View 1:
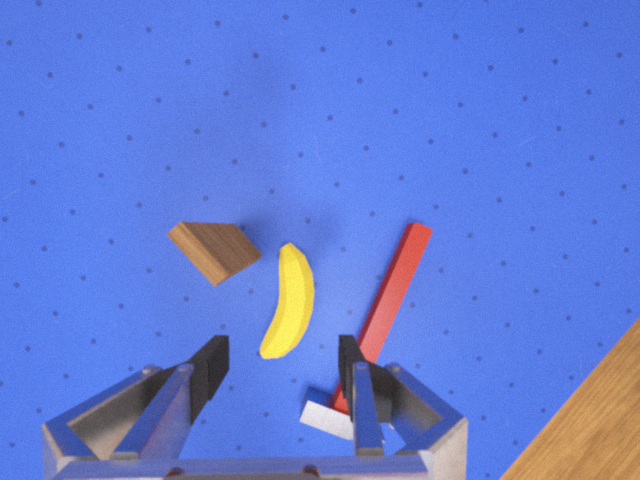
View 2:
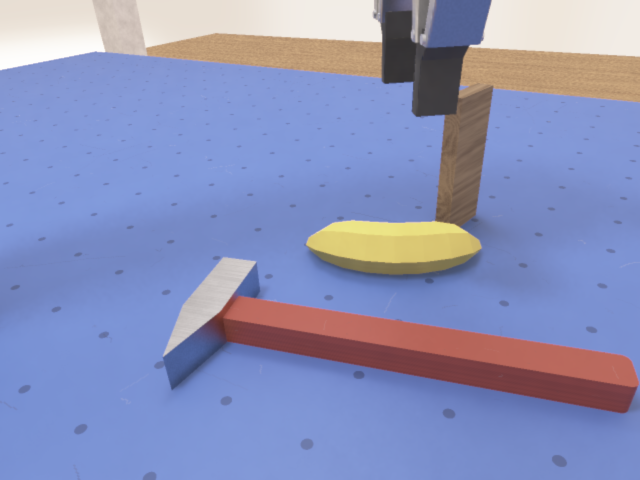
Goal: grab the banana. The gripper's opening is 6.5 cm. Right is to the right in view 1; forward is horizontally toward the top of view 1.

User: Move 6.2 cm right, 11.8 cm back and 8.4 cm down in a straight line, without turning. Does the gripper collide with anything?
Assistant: No
